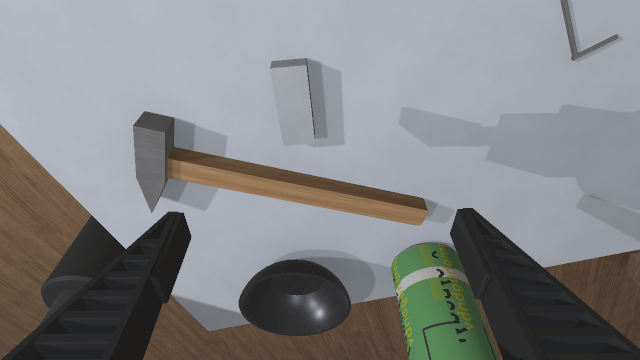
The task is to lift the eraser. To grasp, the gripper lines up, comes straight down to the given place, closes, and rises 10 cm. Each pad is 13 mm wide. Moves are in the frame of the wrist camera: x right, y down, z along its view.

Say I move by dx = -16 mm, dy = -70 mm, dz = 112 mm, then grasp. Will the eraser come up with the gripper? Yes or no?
Yes
